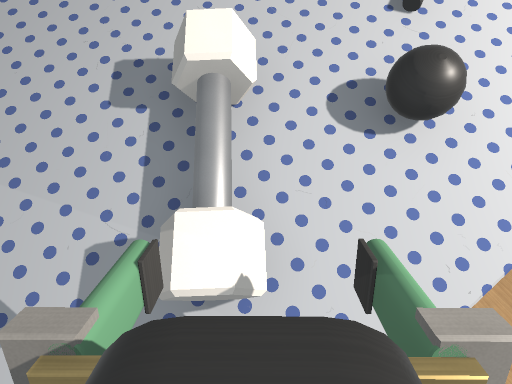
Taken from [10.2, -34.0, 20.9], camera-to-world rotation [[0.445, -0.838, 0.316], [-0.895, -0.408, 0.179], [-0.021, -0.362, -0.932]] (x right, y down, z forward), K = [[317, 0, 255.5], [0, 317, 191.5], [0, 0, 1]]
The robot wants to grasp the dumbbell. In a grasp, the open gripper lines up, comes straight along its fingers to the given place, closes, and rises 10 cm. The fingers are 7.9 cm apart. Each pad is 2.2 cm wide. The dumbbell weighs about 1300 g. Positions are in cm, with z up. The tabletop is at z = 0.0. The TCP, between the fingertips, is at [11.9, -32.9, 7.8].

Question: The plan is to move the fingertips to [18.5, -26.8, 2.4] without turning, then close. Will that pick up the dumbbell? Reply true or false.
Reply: true

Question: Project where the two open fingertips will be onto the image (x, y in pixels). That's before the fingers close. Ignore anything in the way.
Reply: [162, 145] and [280, 144]

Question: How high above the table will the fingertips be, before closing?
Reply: 2.4 cm
